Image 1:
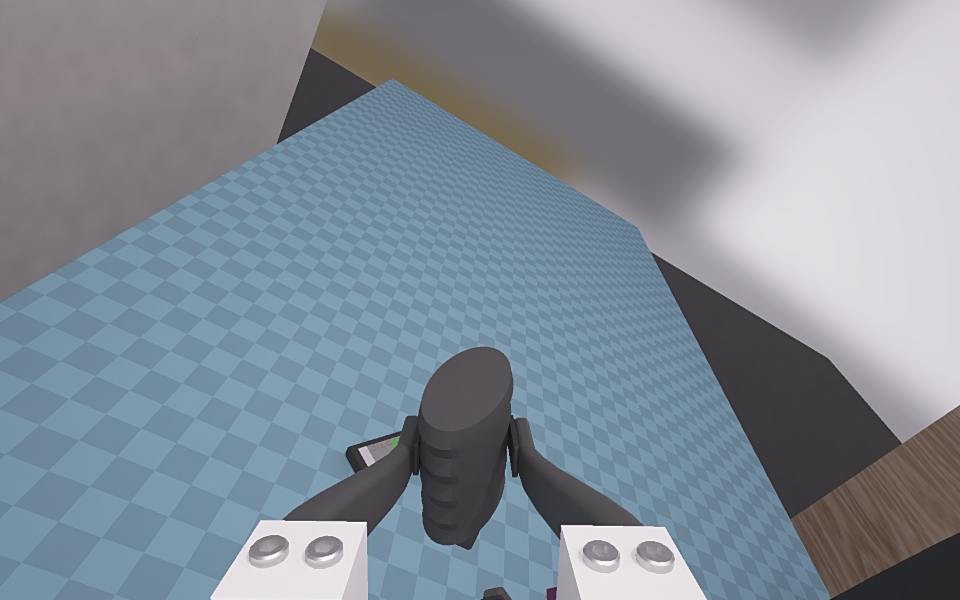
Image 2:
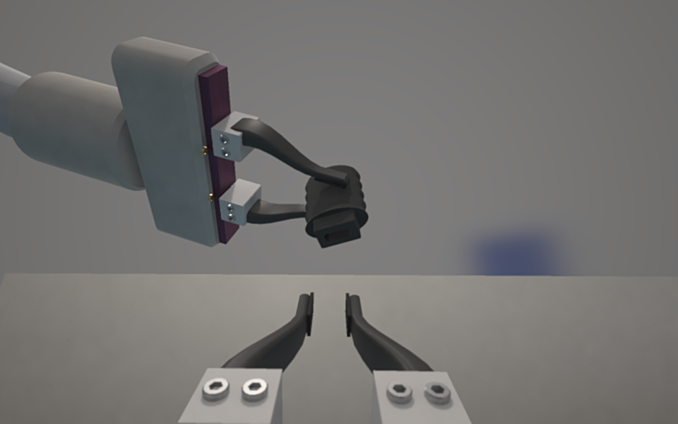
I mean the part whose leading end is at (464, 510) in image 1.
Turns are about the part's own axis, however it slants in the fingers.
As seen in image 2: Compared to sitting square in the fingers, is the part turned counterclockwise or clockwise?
Counterclockwise
